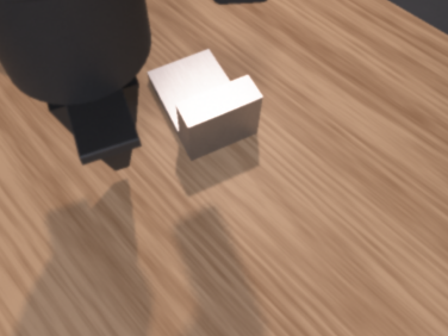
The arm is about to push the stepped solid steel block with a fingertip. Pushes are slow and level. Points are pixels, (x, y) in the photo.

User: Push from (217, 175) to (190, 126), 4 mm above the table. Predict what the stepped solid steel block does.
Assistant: It slides, and turns clockwise by about 15° (seen from above).
